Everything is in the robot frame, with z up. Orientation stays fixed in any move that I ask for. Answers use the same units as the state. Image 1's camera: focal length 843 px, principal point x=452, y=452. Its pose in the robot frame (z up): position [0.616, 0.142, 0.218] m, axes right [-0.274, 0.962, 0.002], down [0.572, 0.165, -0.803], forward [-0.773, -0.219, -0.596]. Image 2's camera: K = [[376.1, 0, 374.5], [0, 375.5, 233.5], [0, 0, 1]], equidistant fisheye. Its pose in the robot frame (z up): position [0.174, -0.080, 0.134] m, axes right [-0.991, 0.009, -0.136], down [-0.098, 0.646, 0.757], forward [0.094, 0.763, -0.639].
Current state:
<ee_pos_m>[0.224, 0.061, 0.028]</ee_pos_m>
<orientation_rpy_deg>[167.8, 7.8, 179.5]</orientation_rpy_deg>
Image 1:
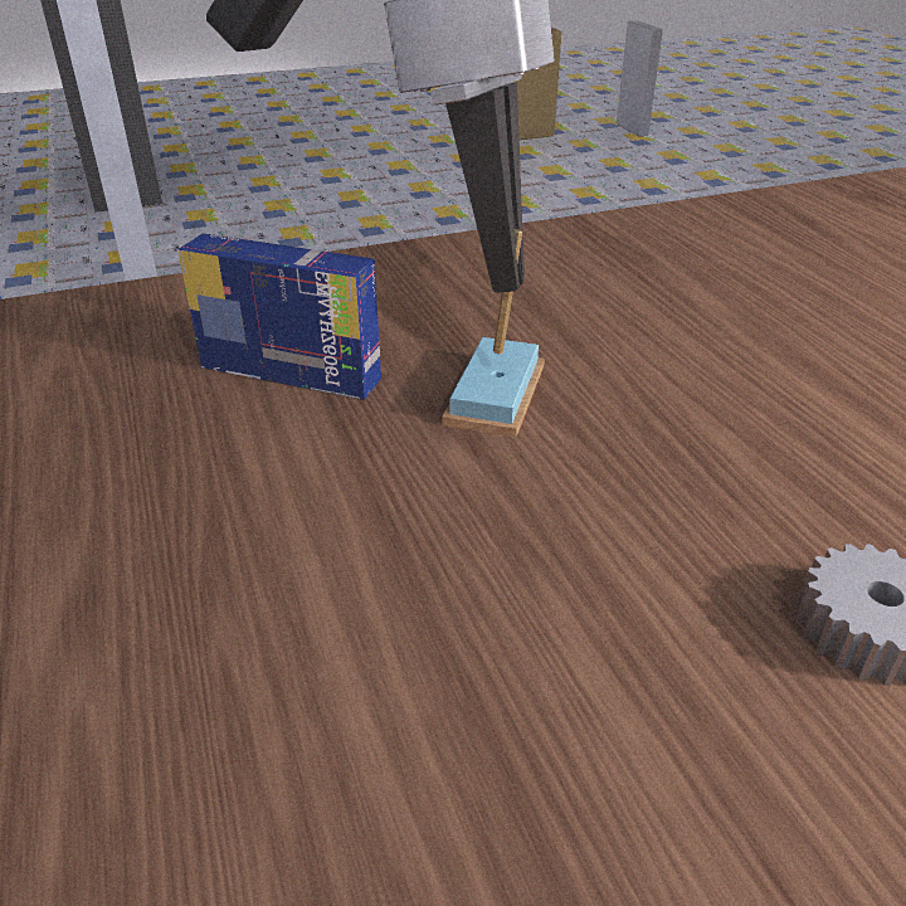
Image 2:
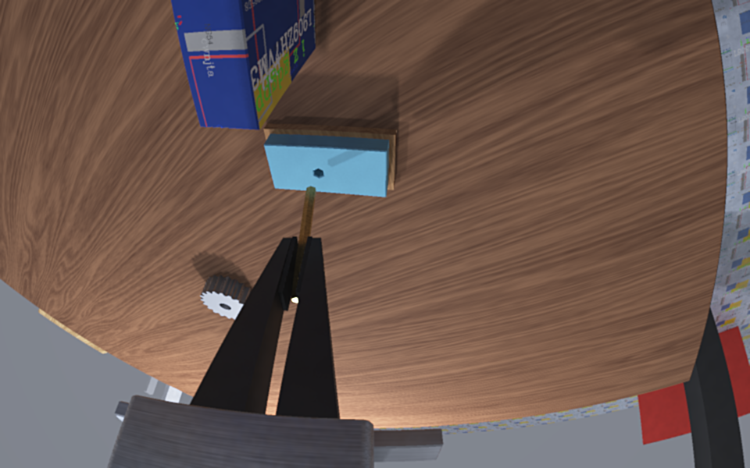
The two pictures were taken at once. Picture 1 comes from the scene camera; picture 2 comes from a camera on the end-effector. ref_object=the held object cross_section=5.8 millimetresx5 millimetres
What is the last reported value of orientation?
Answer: [167.8, 7.8, 179.5]
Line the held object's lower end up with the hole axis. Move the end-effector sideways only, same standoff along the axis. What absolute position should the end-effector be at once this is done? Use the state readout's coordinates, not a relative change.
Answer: [0.223, 0.061, 0.028]
